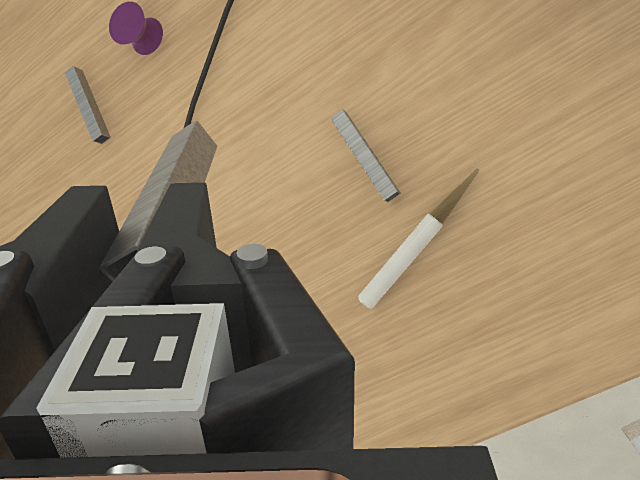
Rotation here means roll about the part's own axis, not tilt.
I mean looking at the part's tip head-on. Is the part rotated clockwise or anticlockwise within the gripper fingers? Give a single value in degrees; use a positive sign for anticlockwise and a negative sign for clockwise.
-30
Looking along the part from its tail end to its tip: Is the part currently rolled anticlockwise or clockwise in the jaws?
anticlockwise
